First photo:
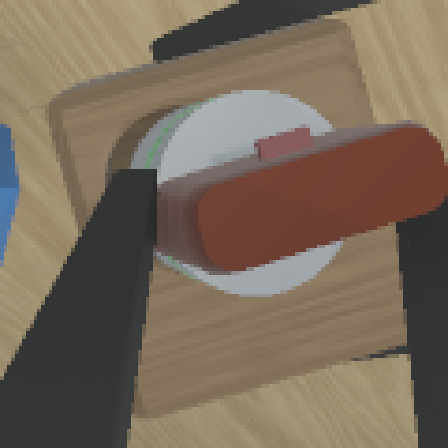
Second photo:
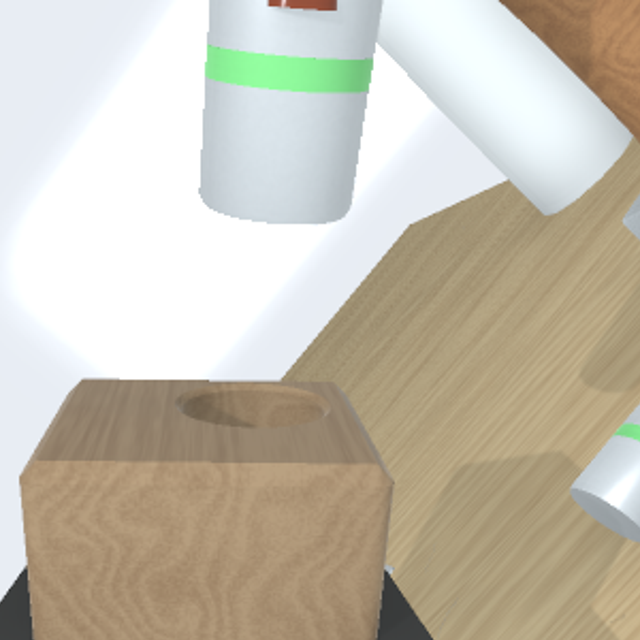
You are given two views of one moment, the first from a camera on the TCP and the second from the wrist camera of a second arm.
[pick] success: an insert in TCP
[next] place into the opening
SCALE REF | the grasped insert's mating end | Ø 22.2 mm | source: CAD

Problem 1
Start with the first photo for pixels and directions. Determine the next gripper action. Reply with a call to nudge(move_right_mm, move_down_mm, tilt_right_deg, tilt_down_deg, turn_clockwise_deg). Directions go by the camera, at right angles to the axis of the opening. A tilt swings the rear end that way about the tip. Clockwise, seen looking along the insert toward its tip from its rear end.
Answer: nudge(-3.4, 2.9, -8, 6, 0)
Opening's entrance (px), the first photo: (184, 185)
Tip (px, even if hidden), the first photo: (212, 189)
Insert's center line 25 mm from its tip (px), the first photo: (251, 192)
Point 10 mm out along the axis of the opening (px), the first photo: (184, 193)
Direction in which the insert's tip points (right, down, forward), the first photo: [-0.21, 0.07, 0.97]
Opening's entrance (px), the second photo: (252, 403)
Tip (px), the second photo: (274, 206)
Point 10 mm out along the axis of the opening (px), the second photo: (254, 343)
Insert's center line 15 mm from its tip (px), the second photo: (285, 91)
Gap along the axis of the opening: 31.0 mm
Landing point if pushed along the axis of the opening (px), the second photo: (265, 410)
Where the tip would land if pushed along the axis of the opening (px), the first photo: (206, 165)

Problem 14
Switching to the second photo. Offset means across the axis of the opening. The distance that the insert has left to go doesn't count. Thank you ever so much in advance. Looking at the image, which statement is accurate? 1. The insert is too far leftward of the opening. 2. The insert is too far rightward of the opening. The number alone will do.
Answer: 2
